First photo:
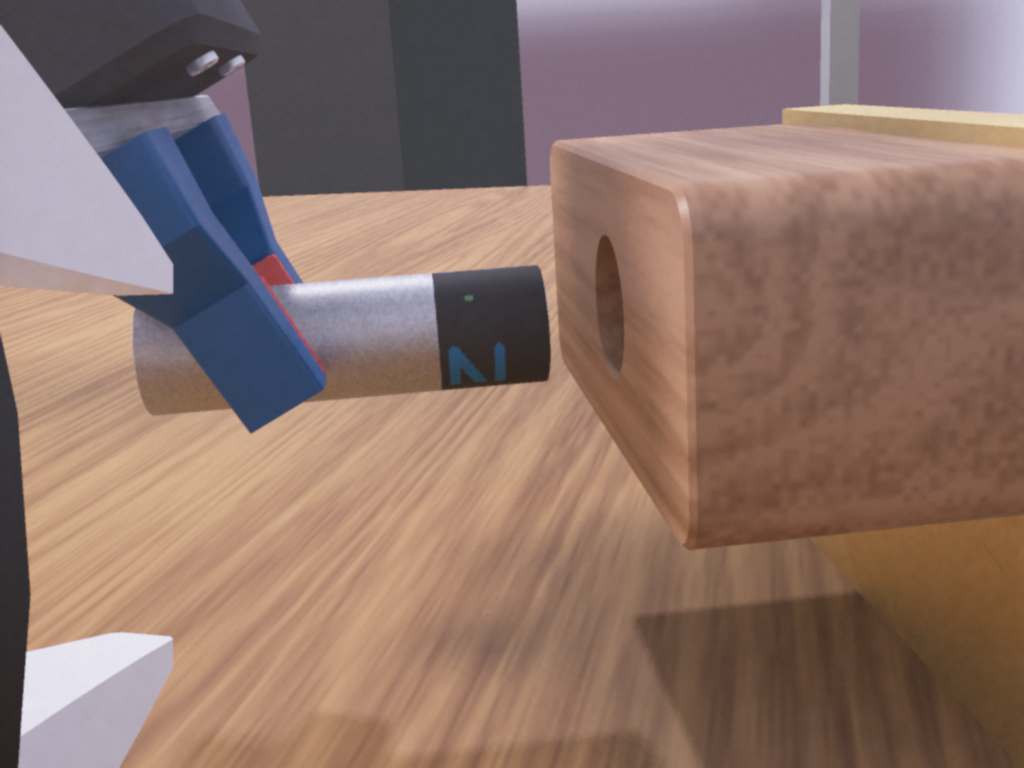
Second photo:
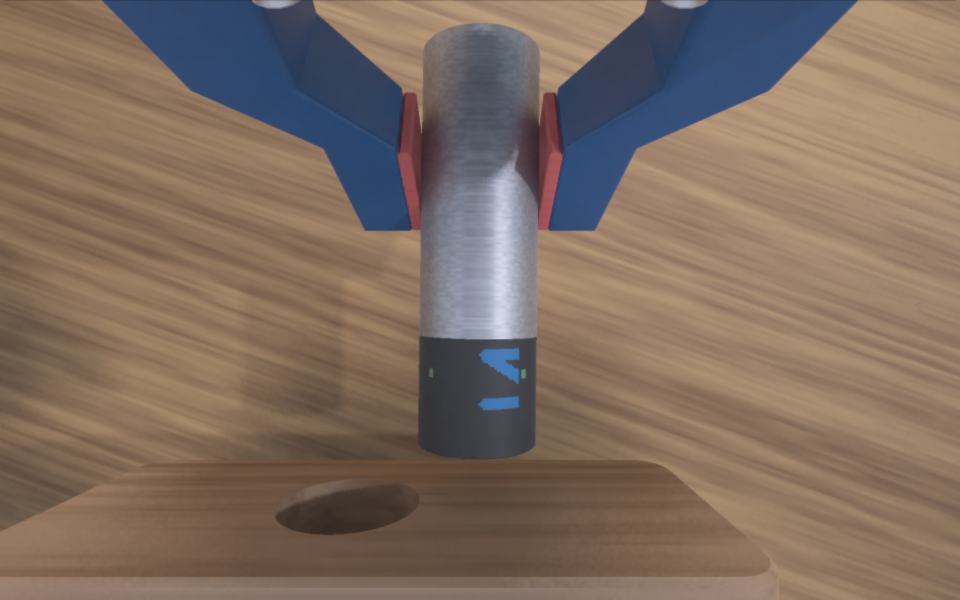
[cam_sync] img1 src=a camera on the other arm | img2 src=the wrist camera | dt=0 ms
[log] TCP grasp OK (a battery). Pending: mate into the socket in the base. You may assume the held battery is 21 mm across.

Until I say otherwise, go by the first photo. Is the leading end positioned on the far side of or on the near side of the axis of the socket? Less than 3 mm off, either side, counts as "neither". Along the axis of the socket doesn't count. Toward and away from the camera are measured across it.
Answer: far side

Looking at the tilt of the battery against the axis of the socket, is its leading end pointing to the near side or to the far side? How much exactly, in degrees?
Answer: near side, 1°
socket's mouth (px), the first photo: [609, 306]
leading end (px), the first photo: [543, 323]
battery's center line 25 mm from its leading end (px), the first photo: [404, 334]
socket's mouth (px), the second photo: [349, 502]
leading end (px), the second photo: [476, 442]
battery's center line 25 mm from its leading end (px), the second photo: [478, 303]
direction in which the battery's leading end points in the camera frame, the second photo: [-0.01, 1.00, -0.01]
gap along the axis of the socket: 8.1 mm
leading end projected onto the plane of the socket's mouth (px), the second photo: [476, 488]
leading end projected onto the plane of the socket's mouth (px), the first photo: [587, 319]

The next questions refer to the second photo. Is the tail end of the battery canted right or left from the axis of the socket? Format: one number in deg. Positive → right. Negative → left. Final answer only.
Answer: +1

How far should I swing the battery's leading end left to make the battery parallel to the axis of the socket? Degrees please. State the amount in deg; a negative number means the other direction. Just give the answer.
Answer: -1
